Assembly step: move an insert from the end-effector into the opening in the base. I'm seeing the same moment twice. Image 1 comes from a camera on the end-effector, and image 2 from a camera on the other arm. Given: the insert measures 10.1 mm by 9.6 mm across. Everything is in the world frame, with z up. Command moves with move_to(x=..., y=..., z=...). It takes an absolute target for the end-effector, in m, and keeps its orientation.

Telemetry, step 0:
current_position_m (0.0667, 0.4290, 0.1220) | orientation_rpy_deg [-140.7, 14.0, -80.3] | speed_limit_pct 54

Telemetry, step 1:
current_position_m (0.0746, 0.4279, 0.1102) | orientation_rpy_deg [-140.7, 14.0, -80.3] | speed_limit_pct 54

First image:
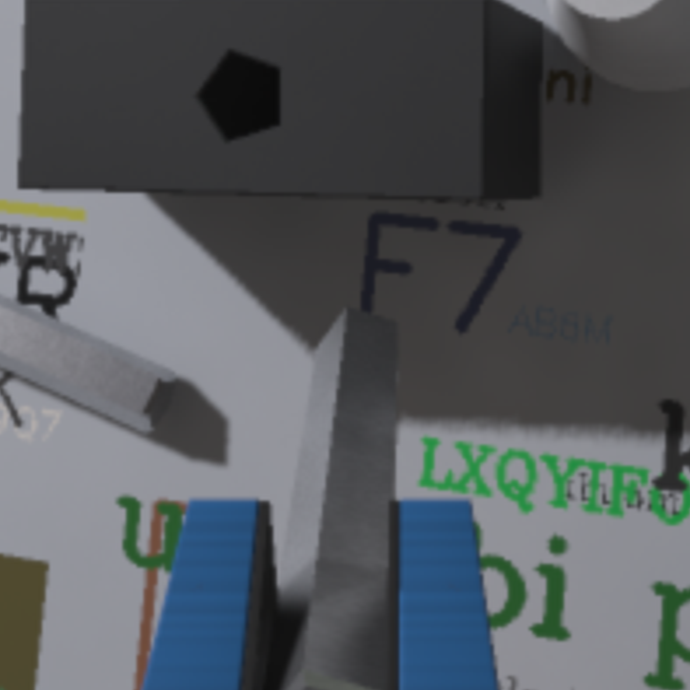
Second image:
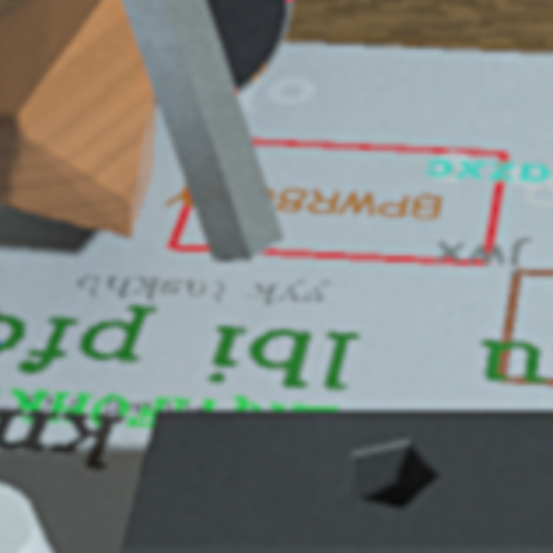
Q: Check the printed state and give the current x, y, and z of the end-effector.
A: (0.0746, 0.4279, 0.1102)
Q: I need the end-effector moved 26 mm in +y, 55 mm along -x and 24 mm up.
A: move_to(x=0.0196, y=0.4539, z=0.1342)
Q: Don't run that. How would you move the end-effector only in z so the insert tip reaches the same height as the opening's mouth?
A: move_to(x=0.0746, y=0.4279, z=0.0968)
